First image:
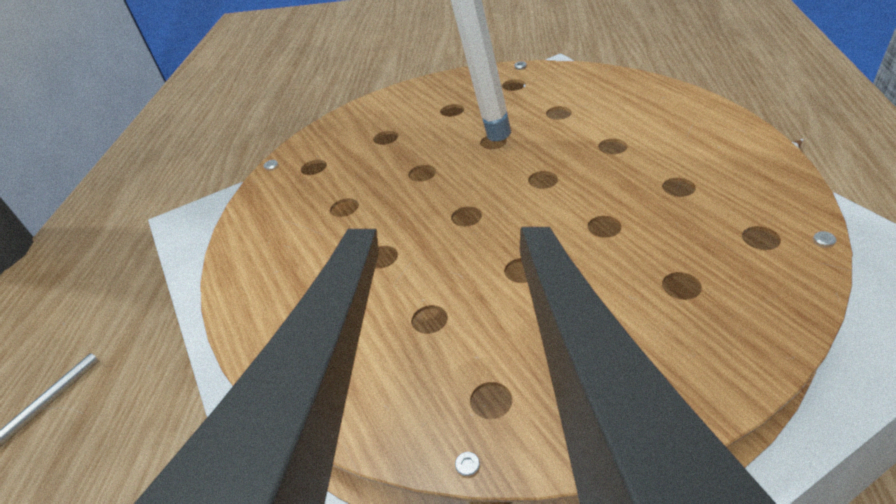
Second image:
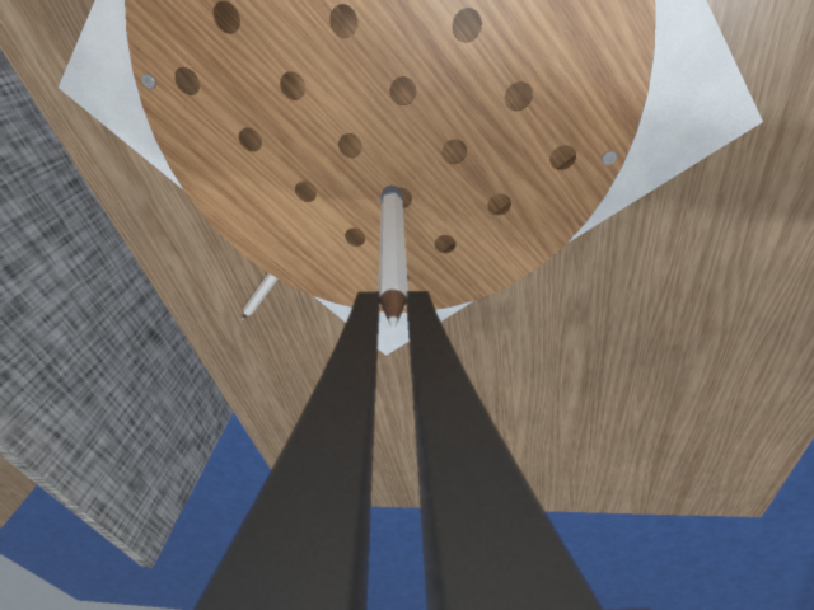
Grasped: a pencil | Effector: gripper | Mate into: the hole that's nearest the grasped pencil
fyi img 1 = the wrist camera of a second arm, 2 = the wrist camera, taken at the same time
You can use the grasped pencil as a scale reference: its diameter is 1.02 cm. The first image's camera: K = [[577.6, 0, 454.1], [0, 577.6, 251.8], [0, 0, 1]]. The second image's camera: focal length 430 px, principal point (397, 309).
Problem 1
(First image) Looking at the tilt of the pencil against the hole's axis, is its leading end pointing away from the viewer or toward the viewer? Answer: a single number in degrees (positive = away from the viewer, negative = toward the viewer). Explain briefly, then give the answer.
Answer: If it were straight, the pencil would be seen about 58° from end-on
It's seen about 58° from end-on
Its tail end leans 58 - 58 = 0°
Answer: 0
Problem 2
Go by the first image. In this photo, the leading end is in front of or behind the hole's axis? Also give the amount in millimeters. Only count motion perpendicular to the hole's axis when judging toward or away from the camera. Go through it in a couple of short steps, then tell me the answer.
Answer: The first image: leading end at (499, 135), hole at (493, 141)
The second image: leading end at (391, 194), hole at (400, 198)
Let g be the gap along the axis, d the offset away from the first image's camera, and s the offset to the right in the first image
s ≈ 2.7 mm
In the first image it looks 2.1 mm out along the axis: 0.84 g + 0.54 d = 2.1
In the second image it looks -0.4 mm out along the axis: 0.42 g + 0.81 d + 0.41 s = -0.4
Solving: g = 5.5 mm, d = -4.7 mm
Answer: in front, 4.7 mm
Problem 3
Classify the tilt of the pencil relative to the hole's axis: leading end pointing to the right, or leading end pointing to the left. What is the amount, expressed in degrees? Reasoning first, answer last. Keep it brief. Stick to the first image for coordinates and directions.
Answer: Leading end at (499, 135)
50 mm back along its center line: (470, 15)
If it were straight, that would be at (490, 11)
The difference has a component of 20.2 px to the left
At about 2.89 px/mm, that's 20.2 / 2.89 = 7.0 mm
Its tail end leans asin(7.0 / 50) = 8° that way, so its leading end points to the right
Answer: right, 8 degrees
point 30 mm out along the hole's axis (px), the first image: (487, 75)
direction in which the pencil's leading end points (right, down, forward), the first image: [0.26, 0.70, 0.66]
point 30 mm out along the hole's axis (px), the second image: (392, 226)
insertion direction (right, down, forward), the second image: [0.12, -0.62, 0.77]
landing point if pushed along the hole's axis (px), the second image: (393, 189)
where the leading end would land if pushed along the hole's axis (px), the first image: (500, 147)
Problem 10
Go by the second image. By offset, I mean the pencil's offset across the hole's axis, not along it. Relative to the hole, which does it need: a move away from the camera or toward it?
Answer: away
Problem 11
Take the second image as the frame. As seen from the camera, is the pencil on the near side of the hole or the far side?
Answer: near
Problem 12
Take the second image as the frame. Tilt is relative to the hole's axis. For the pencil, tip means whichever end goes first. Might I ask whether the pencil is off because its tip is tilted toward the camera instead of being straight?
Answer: No
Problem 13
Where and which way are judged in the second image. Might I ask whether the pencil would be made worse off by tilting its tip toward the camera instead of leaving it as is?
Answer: No
